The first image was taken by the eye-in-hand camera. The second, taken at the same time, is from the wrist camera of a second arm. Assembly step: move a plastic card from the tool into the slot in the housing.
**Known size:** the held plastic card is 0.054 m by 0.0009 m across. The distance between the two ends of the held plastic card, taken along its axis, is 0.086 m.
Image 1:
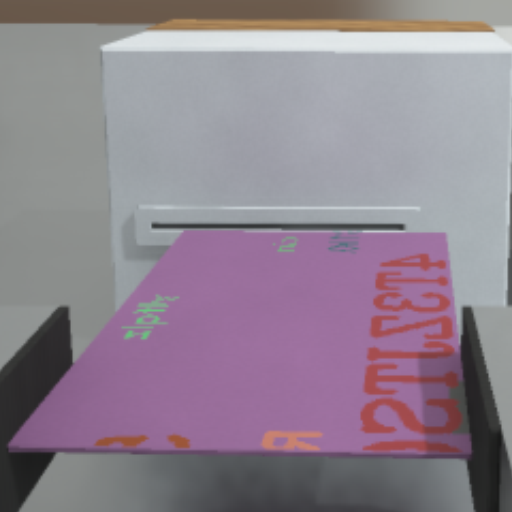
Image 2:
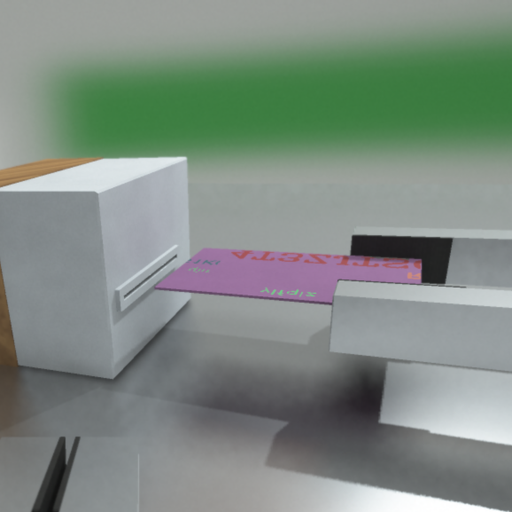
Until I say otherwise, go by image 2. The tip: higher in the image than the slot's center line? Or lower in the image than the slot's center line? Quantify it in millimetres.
higher, 3.9 mm
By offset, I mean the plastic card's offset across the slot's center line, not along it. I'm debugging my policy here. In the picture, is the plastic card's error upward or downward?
Upward
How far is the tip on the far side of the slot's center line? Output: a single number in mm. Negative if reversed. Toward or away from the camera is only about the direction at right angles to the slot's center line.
+7.7
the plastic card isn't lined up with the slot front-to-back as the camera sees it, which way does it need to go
forward, toward the camera
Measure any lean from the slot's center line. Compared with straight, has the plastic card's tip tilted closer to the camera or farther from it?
Farther from the camera.
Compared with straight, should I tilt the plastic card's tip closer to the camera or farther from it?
Closer to the camera.
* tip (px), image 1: x=314, y=233
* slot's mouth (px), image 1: x=277, y=227
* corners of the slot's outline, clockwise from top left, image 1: x=155, y=223, x=400, y=224, x=399, y=230, x=156, y=229
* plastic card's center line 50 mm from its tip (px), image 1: x=280, y=329
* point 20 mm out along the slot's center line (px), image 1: x=266, y=257
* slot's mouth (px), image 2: x=153, y=274
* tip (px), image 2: x=181, y=266
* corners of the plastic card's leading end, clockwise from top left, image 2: x=155, y=285, x=202, y=248, x=202, y=250, x=155, y=288
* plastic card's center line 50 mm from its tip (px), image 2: x=310, y=275
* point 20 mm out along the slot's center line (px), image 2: x=202, y=278
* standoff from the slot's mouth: 8.7 mm
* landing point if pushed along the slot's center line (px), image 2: x=161, y=265
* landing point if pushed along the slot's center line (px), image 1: x=317, y=221
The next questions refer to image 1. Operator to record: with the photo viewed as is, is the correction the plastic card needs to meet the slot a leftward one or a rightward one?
Leftward
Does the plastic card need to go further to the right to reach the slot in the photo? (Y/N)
N
